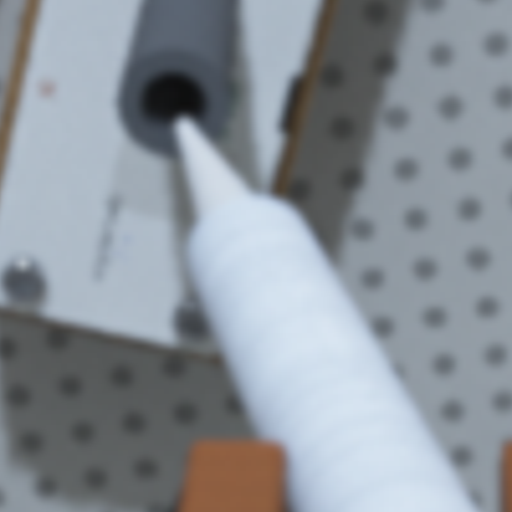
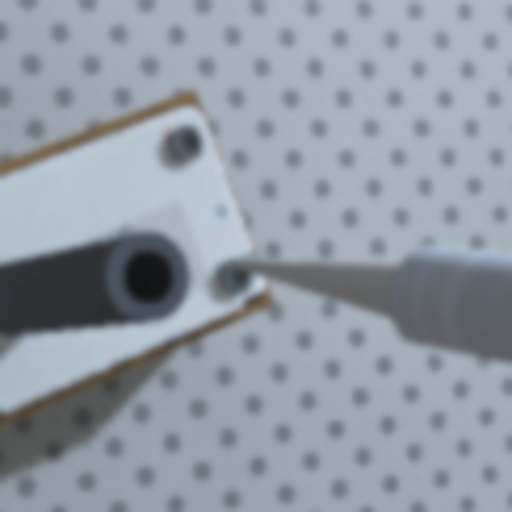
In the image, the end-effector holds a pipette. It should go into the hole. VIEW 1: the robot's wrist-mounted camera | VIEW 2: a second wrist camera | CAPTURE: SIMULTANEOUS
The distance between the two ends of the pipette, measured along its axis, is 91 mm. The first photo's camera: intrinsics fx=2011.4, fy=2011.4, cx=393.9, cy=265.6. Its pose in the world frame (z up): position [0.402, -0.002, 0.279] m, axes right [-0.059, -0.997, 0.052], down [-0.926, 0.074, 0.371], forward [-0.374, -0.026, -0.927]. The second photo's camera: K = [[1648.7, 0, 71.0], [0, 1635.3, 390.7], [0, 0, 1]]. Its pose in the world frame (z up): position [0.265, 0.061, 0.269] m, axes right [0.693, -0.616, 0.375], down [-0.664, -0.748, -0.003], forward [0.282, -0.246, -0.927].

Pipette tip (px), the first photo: x=183, y=125
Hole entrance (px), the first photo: x=173, y=104
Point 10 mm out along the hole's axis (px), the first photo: x=168, y=134
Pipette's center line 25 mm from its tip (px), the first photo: x=230, y=217
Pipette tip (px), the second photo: x=239, y=263
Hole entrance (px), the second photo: x=148, y=277
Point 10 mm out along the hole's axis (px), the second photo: x=182, y=271
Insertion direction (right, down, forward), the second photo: [-0.37, 0.00, 0.93]
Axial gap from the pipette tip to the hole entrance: 17.5 mm
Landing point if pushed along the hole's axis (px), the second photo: x=175, y=273
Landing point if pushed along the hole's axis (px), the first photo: x=190, y=73
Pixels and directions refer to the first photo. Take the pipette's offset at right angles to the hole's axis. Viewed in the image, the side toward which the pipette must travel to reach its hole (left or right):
Left
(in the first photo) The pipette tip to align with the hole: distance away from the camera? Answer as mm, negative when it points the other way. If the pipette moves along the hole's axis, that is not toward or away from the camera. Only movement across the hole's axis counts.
3.5
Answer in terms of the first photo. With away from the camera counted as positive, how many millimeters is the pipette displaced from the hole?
-3.5 mm
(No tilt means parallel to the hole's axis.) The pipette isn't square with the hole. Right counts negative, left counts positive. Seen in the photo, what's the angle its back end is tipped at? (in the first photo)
-12°
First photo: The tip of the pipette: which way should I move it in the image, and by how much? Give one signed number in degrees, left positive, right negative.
-12°
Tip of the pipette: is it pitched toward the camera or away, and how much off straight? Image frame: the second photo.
Toward, 5°
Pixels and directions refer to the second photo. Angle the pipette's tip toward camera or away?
away
